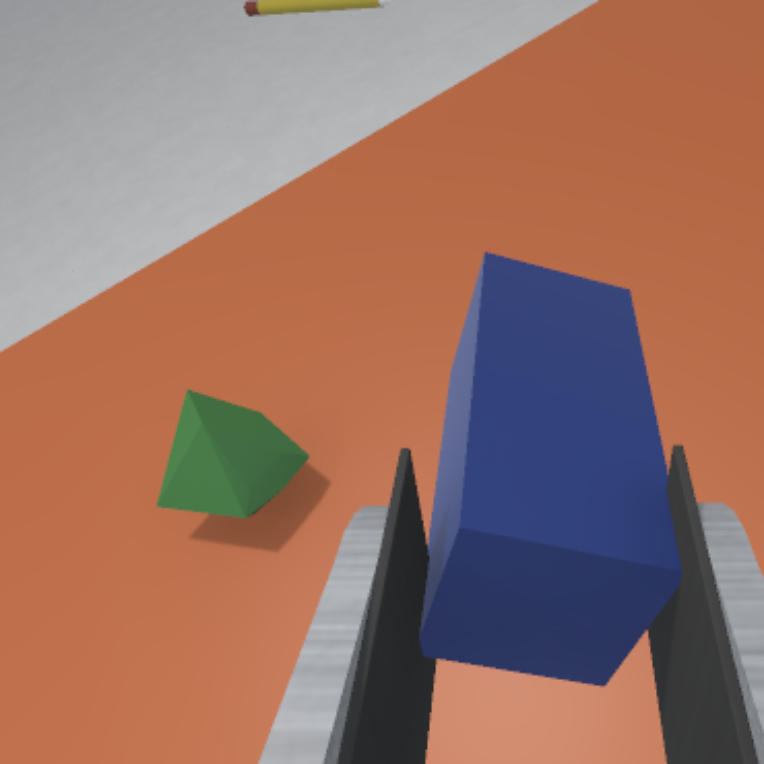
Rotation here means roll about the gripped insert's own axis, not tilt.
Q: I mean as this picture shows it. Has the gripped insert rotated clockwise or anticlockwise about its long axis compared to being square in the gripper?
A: Clockwise

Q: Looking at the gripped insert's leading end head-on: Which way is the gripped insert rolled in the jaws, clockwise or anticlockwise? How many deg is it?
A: Anticlockwise, 18.0°
